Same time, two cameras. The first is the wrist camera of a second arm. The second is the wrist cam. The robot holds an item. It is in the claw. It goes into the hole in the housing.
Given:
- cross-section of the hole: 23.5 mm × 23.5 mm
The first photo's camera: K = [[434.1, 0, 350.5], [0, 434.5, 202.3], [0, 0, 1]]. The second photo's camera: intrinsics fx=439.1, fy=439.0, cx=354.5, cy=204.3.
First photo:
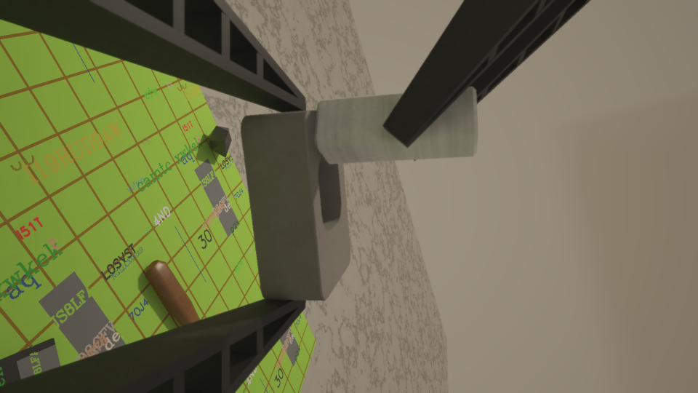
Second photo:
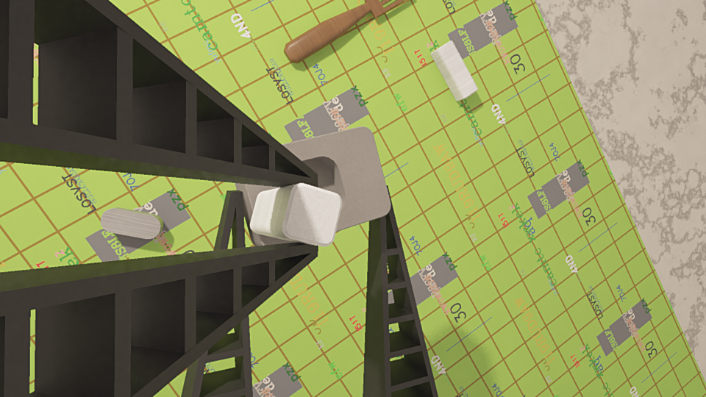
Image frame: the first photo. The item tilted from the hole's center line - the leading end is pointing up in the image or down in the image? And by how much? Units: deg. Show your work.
Leading end at (322, 133)
30 mm back along its center line: (424, 125)
If it were straight, that would be at (424, 125)
The difference has a component of 0.0 px down in the image
At about 3.6 px/mm, that's 0.0 / 3.6 = 0.0 mm
Its tail end leans asin(0.0 / 30) = 0° that way
So: 0°
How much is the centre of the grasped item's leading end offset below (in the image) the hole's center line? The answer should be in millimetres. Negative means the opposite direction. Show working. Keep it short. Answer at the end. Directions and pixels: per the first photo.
Leading end at (322, 133), hole at (330, 190)
Gap along the axis ≈ 0.6 mm
Pushed straight in, it lands at (320, 133)
Its miss has a component of 58.0 px up in the image
Scale that way ≈ 3.27 px/mm
Offset = 58.0 / 3.27 = 17.7 mm
So: -17.7
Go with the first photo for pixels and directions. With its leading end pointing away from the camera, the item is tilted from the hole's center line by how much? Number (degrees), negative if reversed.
0
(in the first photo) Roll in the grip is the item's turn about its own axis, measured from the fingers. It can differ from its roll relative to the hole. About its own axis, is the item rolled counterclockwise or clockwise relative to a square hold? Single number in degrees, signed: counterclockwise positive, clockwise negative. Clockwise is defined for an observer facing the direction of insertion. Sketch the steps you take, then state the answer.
Across its leading end, its midline runs from (321, 154) to (324, 112)
Square in the fingers, that would run from (323, 155) to (322, 110)
So it's rolled about 15° clockwise
So: -15
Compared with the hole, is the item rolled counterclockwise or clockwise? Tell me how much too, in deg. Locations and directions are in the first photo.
Clockwise, 31°
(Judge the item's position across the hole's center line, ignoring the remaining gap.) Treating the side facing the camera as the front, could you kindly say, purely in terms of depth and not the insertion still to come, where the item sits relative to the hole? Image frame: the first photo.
In front of it
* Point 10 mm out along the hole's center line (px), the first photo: (361, 189)
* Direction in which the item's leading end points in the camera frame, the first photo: [-0.97, 0.03, 0.23]
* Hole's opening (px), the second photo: (315, 189)
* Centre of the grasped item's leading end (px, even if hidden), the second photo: (273, 215)
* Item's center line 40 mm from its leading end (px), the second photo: (309, 215)
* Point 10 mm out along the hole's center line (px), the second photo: (324, 187)
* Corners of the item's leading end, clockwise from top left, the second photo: (260, 192), (295, 202), (286, 238), (250, 229)
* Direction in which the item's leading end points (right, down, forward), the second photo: [-0.42, 0.02, 0.91]
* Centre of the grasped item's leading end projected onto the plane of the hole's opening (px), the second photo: (273, 215)
